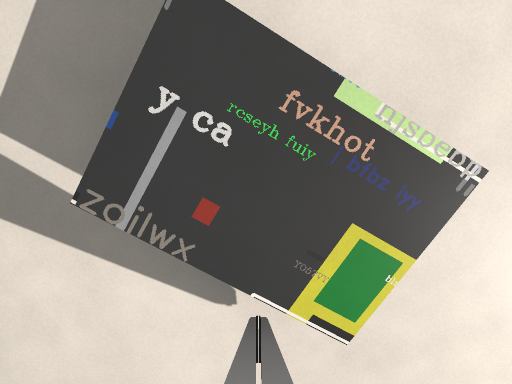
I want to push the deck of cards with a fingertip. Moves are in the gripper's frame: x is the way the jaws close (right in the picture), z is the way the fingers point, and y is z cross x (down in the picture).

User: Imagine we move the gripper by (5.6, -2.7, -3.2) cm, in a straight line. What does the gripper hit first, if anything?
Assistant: The deck of cards
